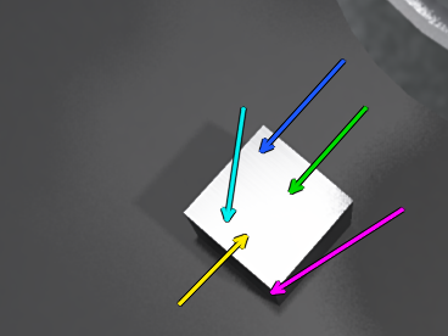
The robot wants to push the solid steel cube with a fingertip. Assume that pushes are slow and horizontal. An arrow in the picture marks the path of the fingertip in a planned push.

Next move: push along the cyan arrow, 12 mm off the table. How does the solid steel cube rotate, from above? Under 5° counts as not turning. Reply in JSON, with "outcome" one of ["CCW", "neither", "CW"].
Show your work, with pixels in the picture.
The push goes from (243, 108) to (227, 219).
In the picture, it goes mostly down.
The center of mass is at (271, 219). Projected to the push's height, it's at (272, 223).
The push's line passes left of the center of mass.
Pushing down, left of the center of mass, turns it counterclockwise.
Answer: {"outcome": "CCW"}
